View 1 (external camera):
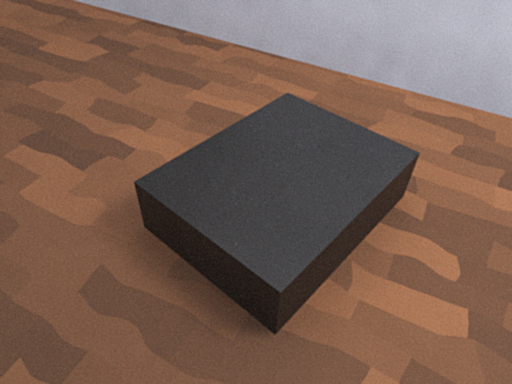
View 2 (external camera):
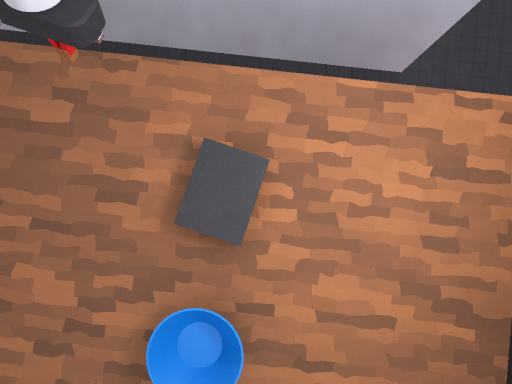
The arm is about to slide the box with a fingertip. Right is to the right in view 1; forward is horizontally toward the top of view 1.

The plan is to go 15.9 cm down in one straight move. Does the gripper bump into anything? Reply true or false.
false
